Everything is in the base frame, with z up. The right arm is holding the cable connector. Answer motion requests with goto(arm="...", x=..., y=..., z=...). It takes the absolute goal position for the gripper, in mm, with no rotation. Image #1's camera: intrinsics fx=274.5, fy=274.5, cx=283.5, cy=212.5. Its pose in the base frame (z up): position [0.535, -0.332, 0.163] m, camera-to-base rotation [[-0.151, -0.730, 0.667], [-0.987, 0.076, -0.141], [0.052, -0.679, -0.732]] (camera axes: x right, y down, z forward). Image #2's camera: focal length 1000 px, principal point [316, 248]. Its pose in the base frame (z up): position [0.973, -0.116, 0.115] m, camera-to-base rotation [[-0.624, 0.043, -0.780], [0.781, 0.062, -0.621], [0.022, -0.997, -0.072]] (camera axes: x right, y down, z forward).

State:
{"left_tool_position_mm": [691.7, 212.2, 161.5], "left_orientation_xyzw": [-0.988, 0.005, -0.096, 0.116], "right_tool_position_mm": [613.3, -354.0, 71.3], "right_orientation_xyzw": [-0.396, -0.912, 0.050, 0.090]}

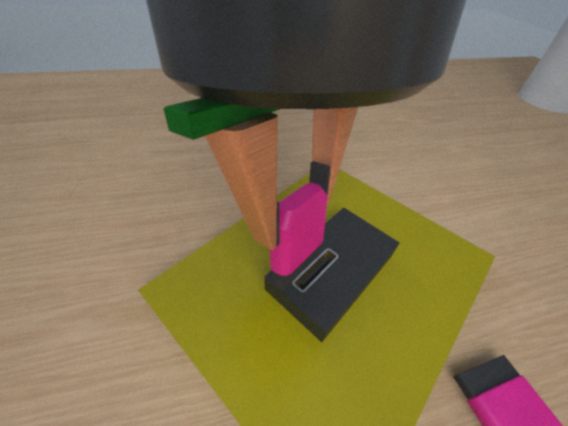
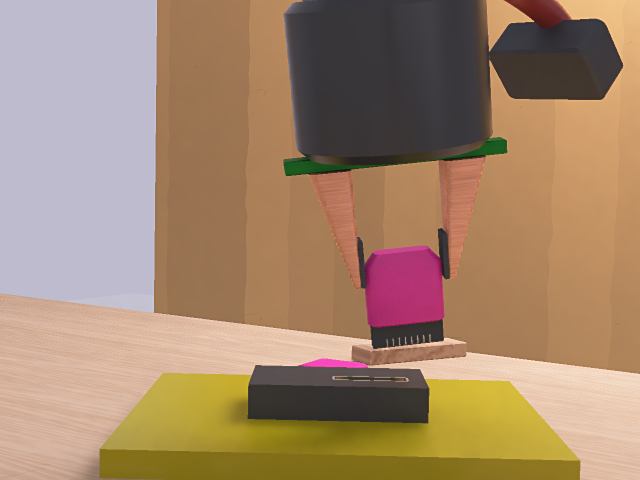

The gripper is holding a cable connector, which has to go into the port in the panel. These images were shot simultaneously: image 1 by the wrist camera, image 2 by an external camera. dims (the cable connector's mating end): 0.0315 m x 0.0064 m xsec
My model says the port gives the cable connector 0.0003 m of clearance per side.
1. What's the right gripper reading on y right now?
-354.0 mm
